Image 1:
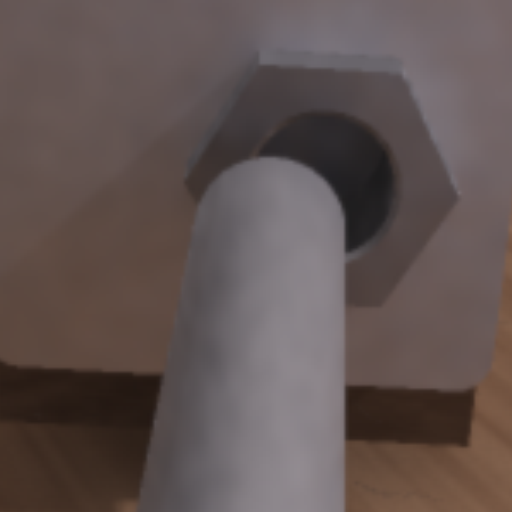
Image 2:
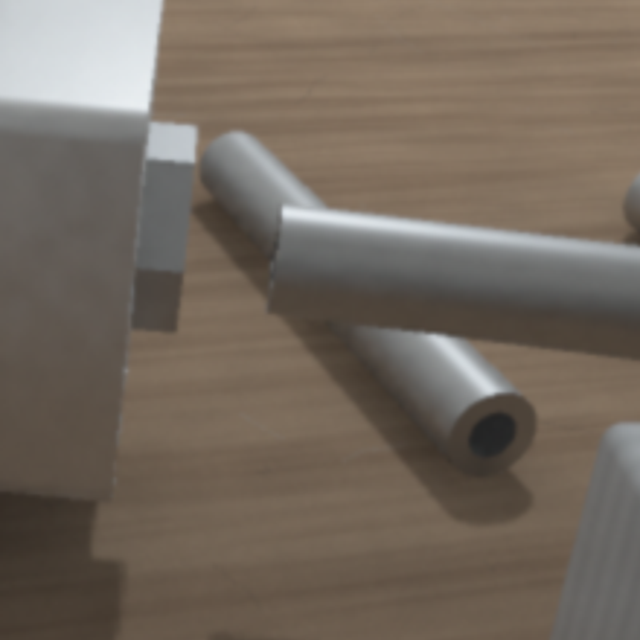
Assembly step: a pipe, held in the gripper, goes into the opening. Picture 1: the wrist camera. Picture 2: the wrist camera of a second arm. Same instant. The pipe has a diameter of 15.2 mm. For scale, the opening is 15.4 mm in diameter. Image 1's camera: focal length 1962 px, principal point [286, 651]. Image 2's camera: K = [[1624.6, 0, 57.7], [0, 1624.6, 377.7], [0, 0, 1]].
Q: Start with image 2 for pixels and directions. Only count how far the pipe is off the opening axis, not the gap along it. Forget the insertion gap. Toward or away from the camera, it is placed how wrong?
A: Too much toward the camera
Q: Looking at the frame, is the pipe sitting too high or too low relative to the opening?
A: Too low
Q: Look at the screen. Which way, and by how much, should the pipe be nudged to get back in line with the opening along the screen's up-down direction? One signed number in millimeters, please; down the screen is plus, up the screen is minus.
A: -2.9 mm
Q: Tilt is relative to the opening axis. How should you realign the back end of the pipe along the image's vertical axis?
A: Tilt it up
